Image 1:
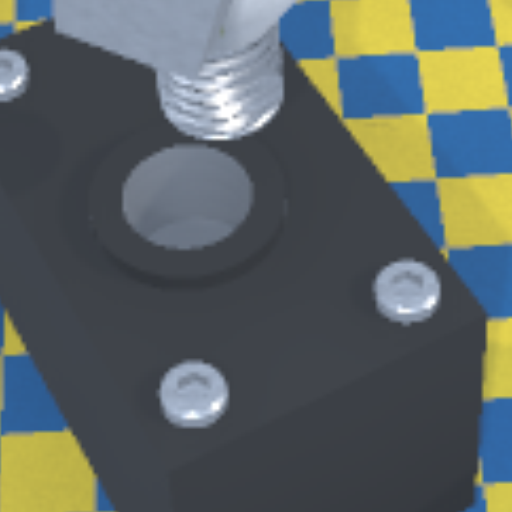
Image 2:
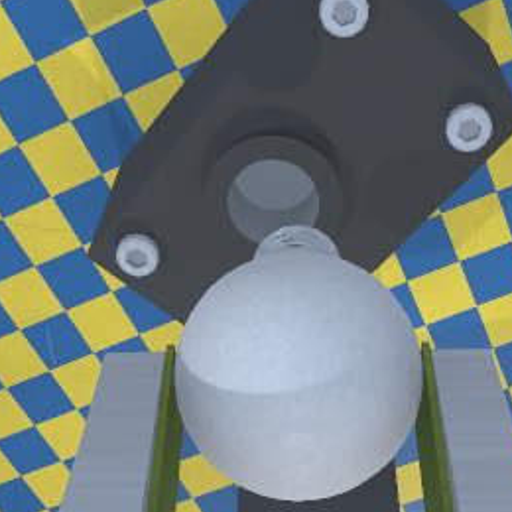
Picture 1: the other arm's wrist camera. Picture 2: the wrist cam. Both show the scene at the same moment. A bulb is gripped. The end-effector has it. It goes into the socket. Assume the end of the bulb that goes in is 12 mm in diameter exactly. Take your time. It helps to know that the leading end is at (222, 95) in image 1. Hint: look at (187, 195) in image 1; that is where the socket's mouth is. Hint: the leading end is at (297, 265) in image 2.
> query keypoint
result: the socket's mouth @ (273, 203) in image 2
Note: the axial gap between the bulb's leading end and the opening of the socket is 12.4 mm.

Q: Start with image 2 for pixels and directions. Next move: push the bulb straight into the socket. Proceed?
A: Not yet. Move the bulb 3.5 mm left and 2.9 mm to the near side. Then slide it straight in.
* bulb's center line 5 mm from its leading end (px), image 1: (217, 59)
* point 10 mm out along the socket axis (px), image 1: (179, 130)
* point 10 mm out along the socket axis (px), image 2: (271, 235)
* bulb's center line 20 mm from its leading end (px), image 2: (298, 342)
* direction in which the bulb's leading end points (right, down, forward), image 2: [-0.02, -0.59, 0.80]
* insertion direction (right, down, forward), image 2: [0.00, -0.62, 0.78]
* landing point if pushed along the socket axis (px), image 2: (297, 224)
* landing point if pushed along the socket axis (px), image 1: (229, 177)
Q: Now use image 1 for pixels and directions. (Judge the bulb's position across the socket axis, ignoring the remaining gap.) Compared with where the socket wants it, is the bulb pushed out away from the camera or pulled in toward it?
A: Pushed out
